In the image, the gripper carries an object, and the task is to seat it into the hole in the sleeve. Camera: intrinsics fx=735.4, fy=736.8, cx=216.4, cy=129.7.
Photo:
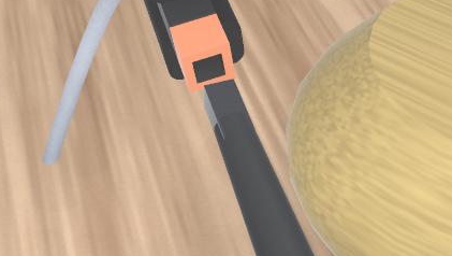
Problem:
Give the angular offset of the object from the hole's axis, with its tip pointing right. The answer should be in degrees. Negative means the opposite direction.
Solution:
0.0
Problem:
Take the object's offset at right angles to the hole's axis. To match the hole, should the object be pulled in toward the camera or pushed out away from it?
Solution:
Pushed out
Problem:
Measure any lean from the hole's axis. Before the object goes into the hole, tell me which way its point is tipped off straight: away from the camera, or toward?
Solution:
Toward
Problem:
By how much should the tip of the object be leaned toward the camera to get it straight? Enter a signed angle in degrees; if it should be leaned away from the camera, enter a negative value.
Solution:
-6.7°
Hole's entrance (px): (209, 68)
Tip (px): (218, 91)
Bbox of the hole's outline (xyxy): [191, 53, 225, 83]
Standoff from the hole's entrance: 8.3 mm
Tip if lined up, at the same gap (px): (225, 108)
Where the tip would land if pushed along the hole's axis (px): (202, 51)
